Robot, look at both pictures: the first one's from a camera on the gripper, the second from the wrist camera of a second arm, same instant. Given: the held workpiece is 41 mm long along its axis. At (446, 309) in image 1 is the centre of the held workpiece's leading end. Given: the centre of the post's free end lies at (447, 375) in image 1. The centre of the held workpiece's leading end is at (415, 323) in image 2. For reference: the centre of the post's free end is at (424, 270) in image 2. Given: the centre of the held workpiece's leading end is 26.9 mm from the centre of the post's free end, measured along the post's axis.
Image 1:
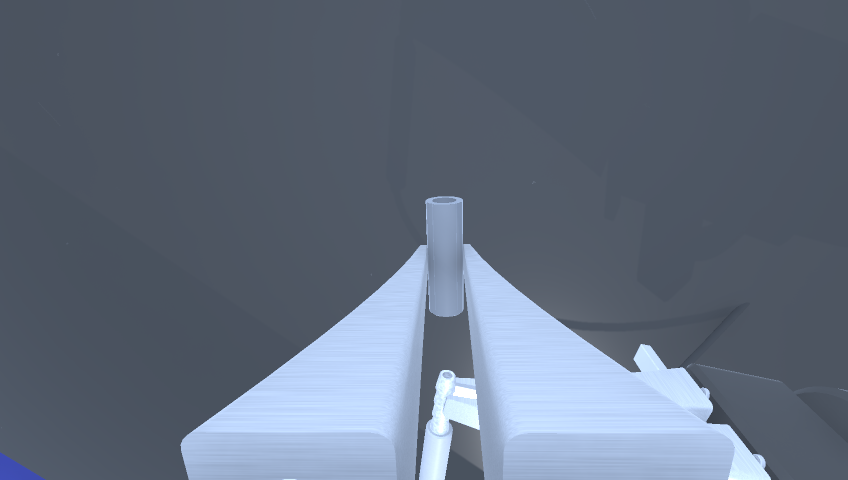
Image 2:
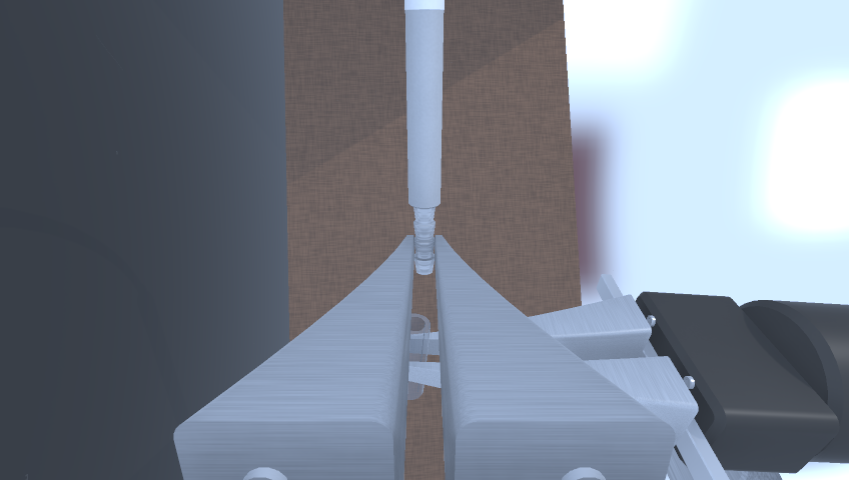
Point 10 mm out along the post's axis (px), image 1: (450, 353)
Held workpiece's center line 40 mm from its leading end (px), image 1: (444, 203)
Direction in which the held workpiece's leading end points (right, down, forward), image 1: [0.03, 0.95, 0.31]
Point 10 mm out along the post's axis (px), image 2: (424, 293)
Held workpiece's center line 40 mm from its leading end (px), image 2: (410, 386)
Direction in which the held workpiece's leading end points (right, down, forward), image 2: [0.07, -0.83, -0.55]
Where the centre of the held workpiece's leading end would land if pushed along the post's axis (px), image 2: (414, 266)
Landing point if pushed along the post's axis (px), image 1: (438, 367)

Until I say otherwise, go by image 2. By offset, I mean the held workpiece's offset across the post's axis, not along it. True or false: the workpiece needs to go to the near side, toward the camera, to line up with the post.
True

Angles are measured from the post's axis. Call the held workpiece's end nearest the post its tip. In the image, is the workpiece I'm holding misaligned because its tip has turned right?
Yes

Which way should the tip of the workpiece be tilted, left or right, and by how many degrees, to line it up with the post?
Left, 4 degrees

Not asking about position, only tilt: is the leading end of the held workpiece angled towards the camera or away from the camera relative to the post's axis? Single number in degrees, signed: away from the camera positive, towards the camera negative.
-8
